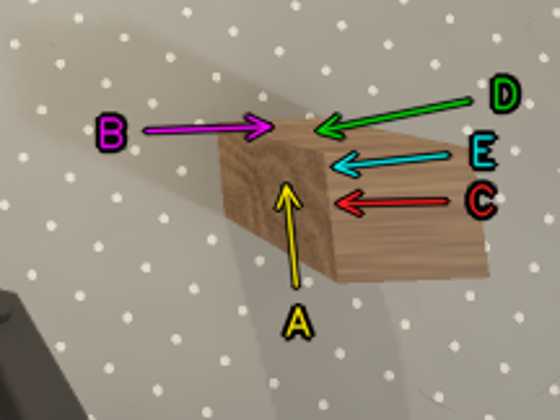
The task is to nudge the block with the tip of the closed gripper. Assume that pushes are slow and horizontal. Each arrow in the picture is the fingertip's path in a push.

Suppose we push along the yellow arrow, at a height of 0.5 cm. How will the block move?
It slides along with almost no turn.

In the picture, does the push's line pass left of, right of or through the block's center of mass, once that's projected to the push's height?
Through it

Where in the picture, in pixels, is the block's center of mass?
(330, 187)

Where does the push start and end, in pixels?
From (296, 286) to (286, 186)
